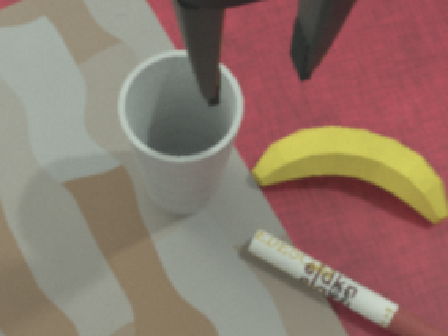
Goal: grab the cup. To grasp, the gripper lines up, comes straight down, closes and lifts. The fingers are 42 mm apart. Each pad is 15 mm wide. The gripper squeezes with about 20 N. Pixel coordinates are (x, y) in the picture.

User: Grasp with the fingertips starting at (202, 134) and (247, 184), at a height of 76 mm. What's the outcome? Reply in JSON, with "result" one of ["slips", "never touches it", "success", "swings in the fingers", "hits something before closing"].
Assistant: {"result": "success"}
